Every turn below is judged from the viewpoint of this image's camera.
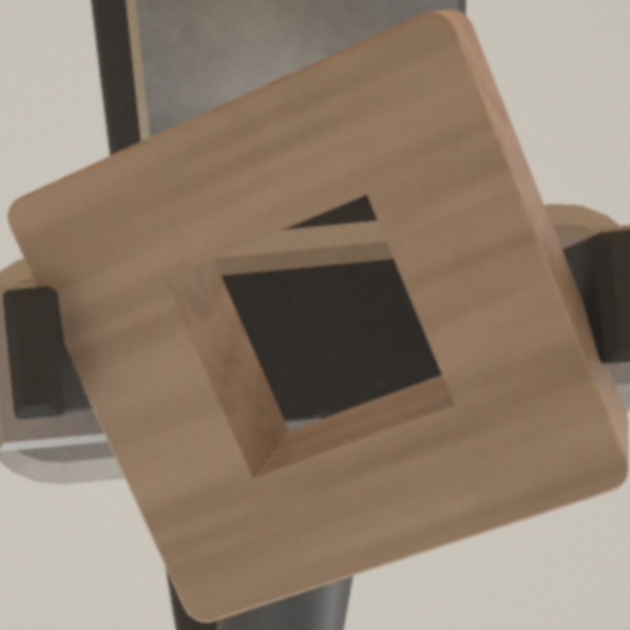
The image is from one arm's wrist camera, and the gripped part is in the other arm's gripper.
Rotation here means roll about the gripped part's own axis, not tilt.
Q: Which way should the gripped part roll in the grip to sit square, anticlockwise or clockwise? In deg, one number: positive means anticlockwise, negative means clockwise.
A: -19
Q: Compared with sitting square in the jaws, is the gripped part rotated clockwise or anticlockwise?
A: anticlockwise
